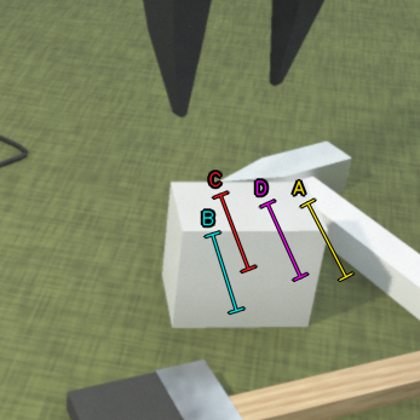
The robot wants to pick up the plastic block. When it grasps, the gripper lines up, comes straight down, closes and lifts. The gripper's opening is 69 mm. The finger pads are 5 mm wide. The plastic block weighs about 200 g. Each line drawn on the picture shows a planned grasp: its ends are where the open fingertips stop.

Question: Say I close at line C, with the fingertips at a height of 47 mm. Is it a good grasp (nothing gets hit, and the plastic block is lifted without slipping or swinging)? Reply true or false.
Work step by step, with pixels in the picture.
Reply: Open fingertips: (220, 195) and (248, 269)
Way in: clear.
The fingers overlap it by 16 mm from their tips.
Width at the pads: 46 mm
Once gripped, the pads press on it head-on.
Weight: about 200 g
Center of mass: (239, 254), 5 mm horizontally from the middle of where it's gripped
The pads can hold that.
Answer: true
